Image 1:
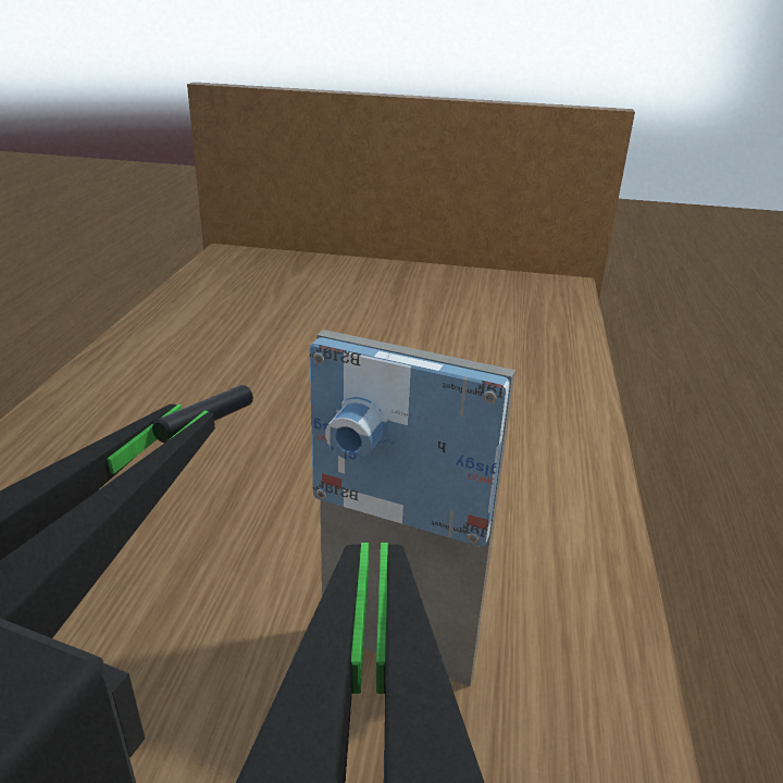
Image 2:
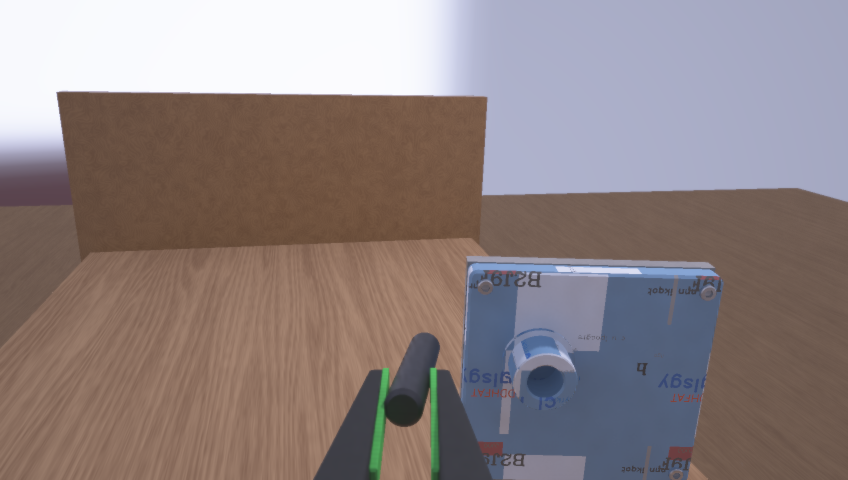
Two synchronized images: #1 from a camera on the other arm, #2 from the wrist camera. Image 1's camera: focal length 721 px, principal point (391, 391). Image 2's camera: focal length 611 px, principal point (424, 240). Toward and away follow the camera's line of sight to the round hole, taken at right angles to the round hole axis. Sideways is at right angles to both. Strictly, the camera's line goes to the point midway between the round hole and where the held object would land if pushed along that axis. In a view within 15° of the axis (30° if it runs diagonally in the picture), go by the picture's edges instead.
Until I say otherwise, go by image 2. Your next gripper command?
Swing the held cylinder's back end 4° to the right and 11° away from the viewer, pivoting on its leading end. Move the held cylinder 34 mm to the right and 27 mm away from the viewer. Then slide it straight in.
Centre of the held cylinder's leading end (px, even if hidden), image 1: (245, 394)
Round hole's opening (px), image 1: (347, 439)
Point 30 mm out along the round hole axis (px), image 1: (314, 480)
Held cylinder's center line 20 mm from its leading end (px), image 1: (212, 409)
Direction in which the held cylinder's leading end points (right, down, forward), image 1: [0.46, -0.27, 0.85]
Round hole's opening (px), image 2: (545, 382)
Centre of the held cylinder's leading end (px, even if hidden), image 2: (425, 346)
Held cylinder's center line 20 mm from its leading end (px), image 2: (417, 368)
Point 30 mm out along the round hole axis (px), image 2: (565, 439)
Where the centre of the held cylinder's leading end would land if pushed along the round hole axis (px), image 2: (425, 327)
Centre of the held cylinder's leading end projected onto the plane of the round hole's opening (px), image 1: (262, 380)
